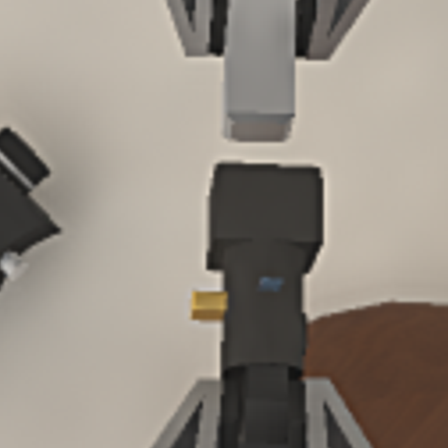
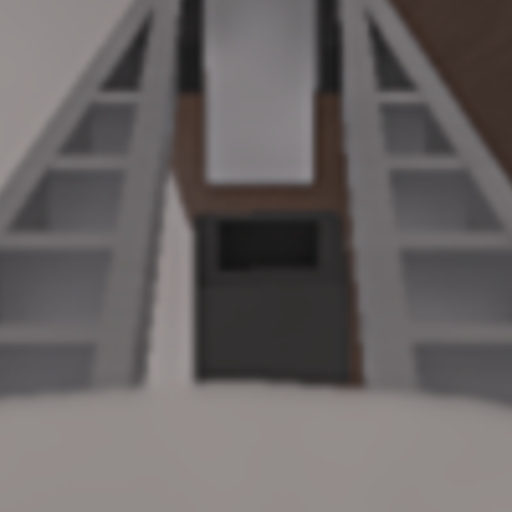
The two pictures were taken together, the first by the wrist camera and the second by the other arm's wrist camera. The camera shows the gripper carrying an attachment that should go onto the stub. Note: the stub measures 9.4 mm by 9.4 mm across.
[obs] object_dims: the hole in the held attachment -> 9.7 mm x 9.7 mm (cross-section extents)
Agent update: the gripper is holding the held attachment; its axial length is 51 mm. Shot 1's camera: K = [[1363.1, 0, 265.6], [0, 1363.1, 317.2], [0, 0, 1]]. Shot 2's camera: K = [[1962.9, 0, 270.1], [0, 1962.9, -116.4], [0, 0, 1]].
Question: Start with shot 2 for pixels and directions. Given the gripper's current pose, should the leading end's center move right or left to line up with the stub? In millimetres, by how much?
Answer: left, 0.8 mm
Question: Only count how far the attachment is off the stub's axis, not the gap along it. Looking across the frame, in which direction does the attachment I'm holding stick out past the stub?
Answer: To the right.
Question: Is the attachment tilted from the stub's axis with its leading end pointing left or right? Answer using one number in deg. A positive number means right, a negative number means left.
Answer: +0.2
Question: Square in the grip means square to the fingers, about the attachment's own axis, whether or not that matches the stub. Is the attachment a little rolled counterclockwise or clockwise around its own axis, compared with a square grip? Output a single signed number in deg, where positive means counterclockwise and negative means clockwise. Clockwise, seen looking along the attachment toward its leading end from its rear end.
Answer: -6.4
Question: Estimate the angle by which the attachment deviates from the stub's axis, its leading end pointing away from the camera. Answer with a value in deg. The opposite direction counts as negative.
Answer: +2.8
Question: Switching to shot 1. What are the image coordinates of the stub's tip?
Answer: (257, 132)
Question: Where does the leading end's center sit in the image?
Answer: (263, 182)
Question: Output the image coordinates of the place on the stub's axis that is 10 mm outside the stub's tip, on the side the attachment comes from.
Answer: (257, 202)
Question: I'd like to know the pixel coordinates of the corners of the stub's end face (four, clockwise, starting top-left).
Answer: (232, 122), (286, 123), (282, 142), (229, 141)
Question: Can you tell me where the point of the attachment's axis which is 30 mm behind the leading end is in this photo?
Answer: (262, 399)
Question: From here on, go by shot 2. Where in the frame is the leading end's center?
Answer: (269, 244)
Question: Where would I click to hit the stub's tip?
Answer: (260, 165)
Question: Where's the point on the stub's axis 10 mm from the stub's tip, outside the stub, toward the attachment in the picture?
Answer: (260, 260)
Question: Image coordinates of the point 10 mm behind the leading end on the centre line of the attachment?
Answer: (269, 340)
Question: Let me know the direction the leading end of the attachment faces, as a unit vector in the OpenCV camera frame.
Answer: [0.00, -0.96, -0.30]
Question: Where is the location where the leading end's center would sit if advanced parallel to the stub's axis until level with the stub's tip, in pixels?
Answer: (269, 171)
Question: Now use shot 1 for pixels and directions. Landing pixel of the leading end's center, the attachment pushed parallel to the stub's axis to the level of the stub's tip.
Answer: (264, 130)
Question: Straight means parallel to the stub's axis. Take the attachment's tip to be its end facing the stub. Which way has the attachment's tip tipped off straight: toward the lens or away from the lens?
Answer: Away from the lens, by 2.8°.
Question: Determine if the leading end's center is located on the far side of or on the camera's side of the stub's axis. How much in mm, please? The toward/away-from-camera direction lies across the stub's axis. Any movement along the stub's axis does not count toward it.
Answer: camera's side, 1.0 mm
